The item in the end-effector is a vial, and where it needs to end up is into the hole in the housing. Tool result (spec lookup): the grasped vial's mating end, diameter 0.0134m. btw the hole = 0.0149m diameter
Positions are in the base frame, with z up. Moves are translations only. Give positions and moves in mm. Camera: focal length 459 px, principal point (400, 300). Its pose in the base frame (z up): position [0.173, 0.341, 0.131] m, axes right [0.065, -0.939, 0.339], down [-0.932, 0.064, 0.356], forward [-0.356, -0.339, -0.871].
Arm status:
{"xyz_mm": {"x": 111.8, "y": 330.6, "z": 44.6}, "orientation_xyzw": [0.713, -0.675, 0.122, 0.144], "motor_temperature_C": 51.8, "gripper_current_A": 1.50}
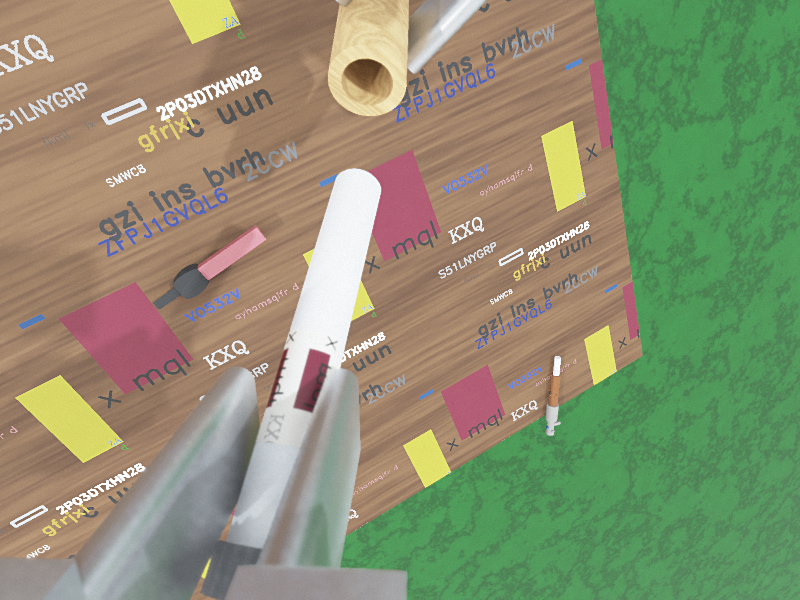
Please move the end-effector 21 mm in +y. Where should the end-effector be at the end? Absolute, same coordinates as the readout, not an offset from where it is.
{"x": 111.8, "y": 351.6, "z": 44.6}
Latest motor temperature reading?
51.8 C
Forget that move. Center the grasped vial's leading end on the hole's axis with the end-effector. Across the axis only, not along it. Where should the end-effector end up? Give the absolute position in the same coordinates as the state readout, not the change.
{"x": 123.5, "y": 332.9, "z": 54.0}
